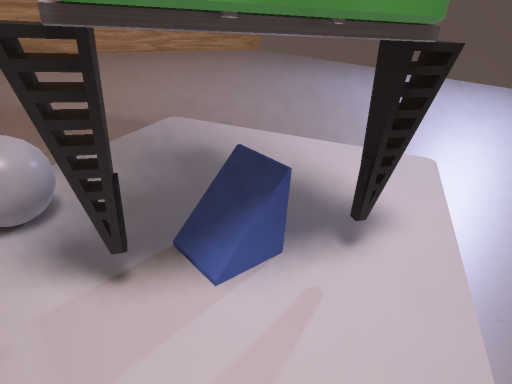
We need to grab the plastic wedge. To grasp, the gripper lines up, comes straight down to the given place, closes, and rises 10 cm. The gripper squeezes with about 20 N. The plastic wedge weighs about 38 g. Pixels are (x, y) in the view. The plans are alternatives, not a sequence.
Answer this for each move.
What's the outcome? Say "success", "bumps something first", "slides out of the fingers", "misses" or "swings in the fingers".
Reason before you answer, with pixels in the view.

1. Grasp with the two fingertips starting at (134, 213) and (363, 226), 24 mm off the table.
Way in: clear.
The fingers overlap it by 14 mm from their tips.
They meet a corner or a slope.
That's too steep for friction to hold.
Answer: slides out of the fingers

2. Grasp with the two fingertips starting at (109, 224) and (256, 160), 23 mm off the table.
Way in: clear.
Between the pads: nothing. They close 9 mm to the side of it.
Answer: misses
